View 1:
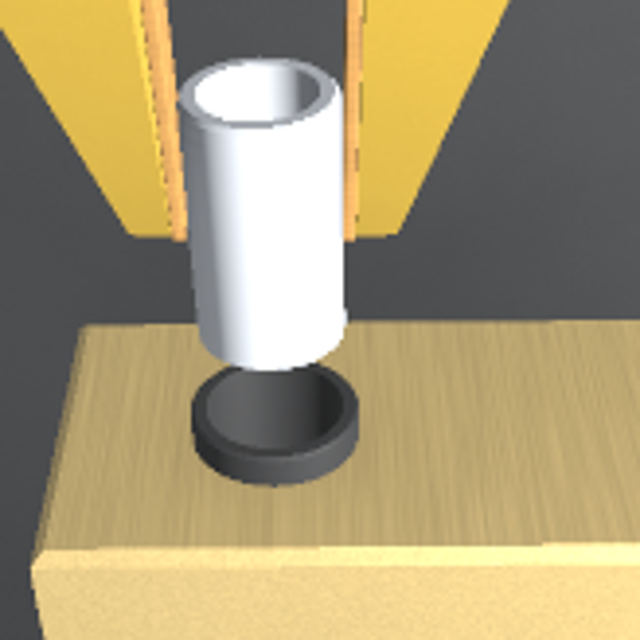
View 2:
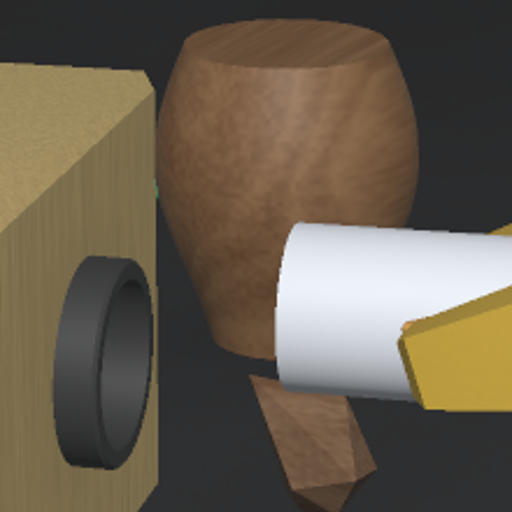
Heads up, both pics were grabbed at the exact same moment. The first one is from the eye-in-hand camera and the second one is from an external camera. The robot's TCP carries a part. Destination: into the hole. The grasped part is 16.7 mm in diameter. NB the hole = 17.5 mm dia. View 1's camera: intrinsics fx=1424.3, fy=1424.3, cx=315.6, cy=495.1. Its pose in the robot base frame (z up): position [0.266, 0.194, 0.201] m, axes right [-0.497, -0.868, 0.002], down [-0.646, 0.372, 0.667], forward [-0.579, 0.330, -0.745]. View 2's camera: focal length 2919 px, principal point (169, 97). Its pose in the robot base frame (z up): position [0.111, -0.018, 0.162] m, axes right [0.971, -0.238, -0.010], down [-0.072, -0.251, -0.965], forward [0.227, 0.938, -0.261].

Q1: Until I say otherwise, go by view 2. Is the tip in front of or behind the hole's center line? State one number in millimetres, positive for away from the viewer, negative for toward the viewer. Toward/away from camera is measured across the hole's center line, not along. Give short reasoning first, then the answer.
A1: View 2: tip at (293, 306), hole at (126, 364)
View 1: tip at (271, 326), hole at (274, 404)
Let g be the gap along the axis, d the offset away from view 2's camera, and s the offset downward in view 2
s ≈ -7.1 mm
In view 2 it looks 16.0 mm out along the axis: 0.96 g + 0.27 d = 16.0
In view 1 it looks -0.1 mm across the axis (right is positive): -0.92 d + 0.39 s = -0.1
Solving: g = 17.5 mm, d = -2.9 mm
Answer: -2.9
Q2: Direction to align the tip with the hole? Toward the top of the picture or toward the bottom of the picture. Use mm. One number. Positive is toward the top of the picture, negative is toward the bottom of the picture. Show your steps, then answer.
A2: Tip at (293, 306), hole at (126, 364)
Gap along the axis ≈ 17.5 mm
Pushed straight in, it lands at (124, 293)
Its miss has a component of 71.0 px toward the top of the picture
Scale that way ≈ 9.94 px/mm
Offset = 71.0 / 9.94 = 7.1 mm
Answer: -7.1
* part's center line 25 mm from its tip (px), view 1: (259, 125)
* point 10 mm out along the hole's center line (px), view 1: (272, 340)
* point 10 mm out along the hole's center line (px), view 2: (221, 372)
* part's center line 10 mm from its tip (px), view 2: (393, 313)
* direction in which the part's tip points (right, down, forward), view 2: [-0.97, -0.05, 0.25]
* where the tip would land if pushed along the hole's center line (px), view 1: (275, 443)
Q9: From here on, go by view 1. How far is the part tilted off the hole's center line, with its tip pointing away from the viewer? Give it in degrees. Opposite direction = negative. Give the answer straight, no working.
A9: 0
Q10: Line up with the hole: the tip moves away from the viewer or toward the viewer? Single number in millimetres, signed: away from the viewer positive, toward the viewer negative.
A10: 7.7
